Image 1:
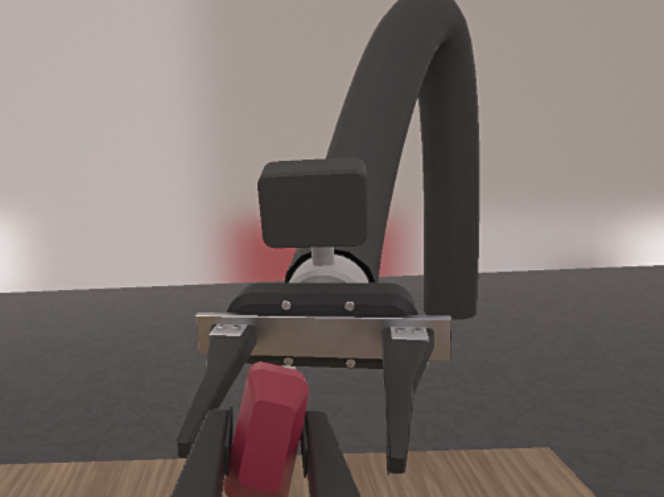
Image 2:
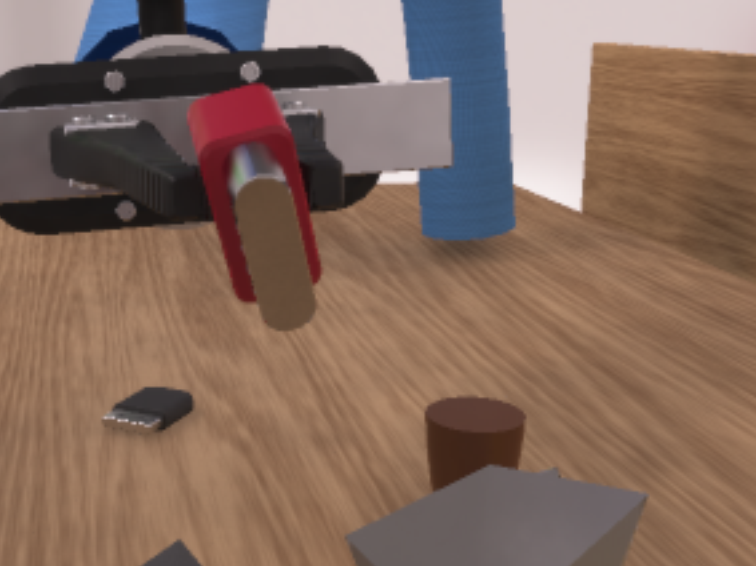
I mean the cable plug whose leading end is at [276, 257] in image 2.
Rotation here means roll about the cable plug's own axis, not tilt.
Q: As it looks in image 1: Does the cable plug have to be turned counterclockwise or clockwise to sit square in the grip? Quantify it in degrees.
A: Counterclockwise, 12°

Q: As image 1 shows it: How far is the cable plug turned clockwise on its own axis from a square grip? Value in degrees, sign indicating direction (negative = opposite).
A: 12
